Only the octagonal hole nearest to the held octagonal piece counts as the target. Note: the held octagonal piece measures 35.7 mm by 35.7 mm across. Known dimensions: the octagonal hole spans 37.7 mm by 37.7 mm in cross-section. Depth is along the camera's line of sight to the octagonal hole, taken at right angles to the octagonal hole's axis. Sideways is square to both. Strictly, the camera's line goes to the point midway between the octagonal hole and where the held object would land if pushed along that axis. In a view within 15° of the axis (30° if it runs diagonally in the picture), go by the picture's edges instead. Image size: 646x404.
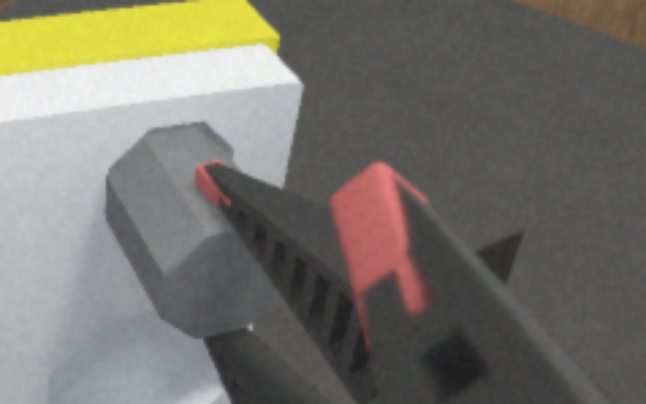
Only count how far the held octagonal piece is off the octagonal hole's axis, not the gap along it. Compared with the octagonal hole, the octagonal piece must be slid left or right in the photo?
Right
